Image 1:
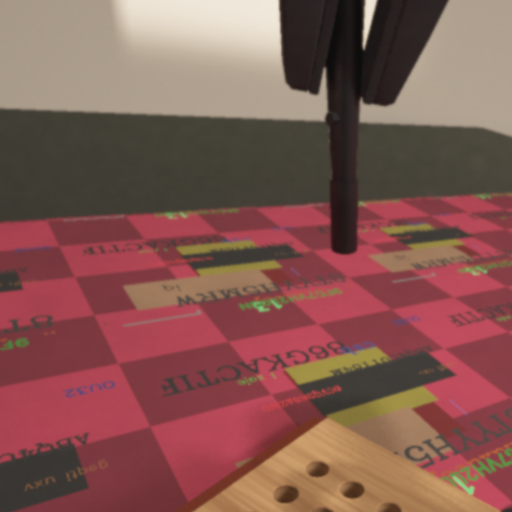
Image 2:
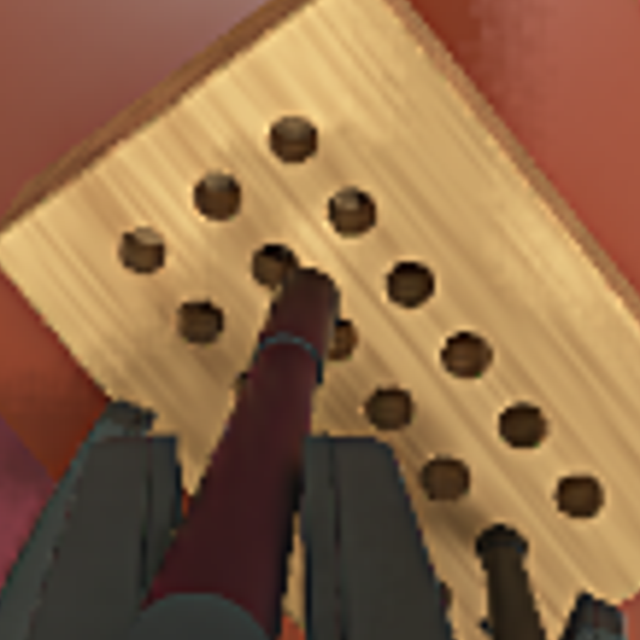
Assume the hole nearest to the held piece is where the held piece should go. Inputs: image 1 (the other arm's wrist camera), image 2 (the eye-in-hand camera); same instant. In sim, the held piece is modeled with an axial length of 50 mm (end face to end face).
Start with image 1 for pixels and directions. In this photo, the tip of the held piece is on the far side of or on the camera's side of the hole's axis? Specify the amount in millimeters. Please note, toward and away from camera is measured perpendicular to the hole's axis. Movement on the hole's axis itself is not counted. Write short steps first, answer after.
Image 1: tip at [344, 249], hole at [317, 468]
Image 2: tip at [307, 297], hole at [292, 140]
Let g be the gap along the axis, d the offset away from image 1's camera, and s the offset to the right in image 1
s ≈ 2.5 mm
In image 1 it looks 44.4 mm out along the axis: 0.73 g + 0.68 d - 0.01 s = 44.4
In image 2 it looks 12.7 mm out along the axis: 0.26 g - 0.96 d + 0.13 s = 12.7
Solving: g = 58.2 mm, d = 2.9 mm
Final answer: Far side, 2.9 mm
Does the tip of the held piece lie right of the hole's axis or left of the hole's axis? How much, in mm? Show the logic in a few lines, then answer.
Tip at [344, 249], hole at [317, 468]
Gap along the axis ≈ 58.1 mm
Pushed straight in, it lands at [327, 461]
Its miss has a component of 9.9 px right
Scale that way ≈ 3.89 px/mm
Offset = 9.9 / 3.89 = 2.5 mm
Final answer: Right, 2.5 mm
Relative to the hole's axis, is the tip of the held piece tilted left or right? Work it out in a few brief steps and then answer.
Tip at [344, 249]
30 mm back along its center line: [343, 87]
If it were straight, that would be at [357, 87]
The difference has a component of 13.4 px left
At about 5.76 px/mm, that's 13.4 / 5.76 = 2.3 mm
Its back end leans asin(2.3 / 30) = 4° that way, so its tip points right
Final answer: Right
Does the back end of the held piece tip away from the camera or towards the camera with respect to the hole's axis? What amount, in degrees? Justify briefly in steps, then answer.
Tip at [344, 249]
30 mm back along its center line: [343, 87]
If it were straight, that would be at [357, 87]
The difference has a component of 0.7 px towards the camera
At about 0.57 px/mm, that's 0.7 / 0.57 = 1.2 mm
Its back end leans asin(1.2 / 30) = 2° that way, so its tip points away from the camera
Final answer: Towards, 2°
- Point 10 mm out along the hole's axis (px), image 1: [319, 438]
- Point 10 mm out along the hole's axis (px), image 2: [289, 163]
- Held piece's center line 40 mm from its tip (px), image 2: [231, 554]
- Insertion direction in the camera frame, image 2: [0.07, -0.16, 0.99]
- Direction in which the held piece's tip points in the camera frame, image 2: [0.15, -0.17, 0.97]
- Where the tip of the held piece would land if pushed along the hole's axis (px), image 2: [320, 123]
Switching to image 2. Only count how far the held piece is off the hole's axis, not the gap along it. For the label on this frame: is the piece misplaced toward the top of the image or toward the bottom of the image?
Top
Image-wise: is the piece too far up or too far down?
Too far up
